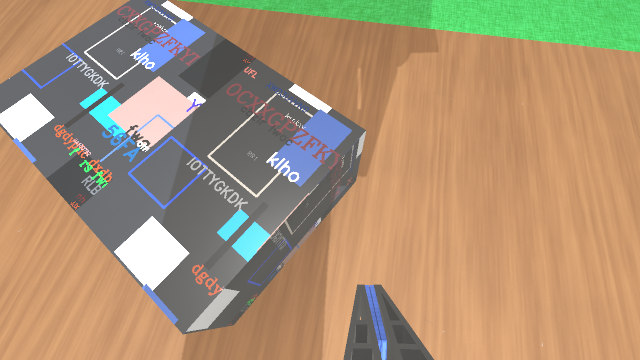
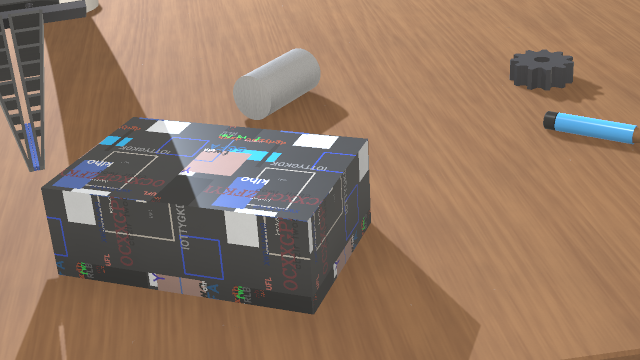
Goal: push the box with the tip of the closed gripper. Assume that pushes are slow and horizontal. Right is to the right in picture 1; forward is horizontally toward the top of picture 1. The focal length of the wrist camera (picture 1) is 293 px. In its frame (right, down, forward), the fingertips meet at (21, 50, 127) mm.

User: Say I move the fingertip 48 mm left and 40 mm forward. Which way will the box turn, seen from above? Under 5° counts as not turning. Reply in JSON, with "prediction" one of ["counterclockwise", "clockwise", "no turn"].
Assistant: {"prediction": "no turn"}
